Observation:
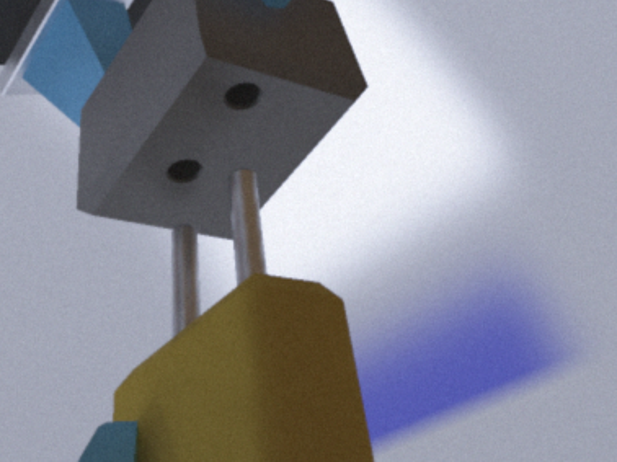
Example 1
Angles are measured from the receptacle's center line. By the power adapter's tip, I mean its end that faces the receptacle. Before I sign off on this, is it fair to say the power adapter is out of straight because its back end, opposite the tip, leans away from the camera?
Yes
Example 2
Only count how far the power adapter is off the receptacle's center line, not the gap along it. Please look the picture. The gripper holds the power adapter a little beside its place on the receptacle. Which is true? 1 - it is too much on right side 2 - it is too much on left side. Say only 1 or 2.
2
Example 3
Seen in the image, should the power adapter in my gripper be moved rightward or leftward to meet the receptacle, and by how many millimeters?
Rightward, 1.7 mm
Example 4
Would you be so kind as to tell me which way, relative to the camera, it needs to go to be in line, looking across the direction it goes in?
Toward the camera
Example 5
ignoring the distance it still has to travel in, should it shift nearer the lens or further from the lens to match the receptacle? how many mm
nearer the lens, 9.9 mm
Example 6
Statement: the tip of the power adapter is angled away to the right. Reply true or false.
true
